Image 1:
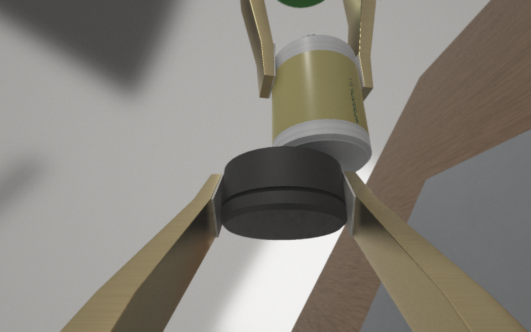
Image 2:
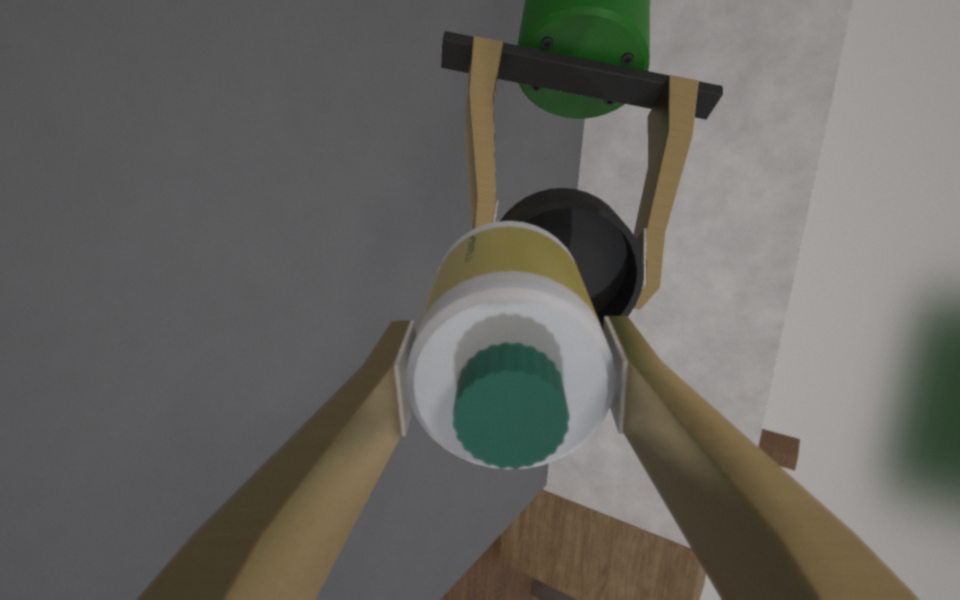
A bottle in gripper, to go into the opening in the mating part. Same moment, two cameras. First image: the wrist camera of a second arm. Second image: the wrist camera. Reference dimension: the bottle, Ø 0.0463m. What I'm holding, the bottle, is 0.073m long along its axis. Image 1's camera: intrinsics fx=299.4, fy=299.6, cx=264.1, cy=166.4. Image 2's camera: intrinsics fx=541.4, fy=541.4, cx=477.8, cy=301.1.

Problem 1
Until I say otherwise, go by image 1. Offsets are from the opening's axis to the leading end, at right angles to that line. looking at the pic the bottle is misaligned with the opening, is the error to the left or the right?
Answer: to the right
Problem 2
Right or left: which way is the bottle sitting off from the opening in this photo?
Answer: right
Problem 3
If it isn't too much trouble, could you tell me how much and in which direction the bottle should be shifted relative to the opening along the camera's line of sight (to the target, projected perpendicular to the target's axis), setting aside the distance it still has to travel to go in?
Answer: 6 mm toward the camera
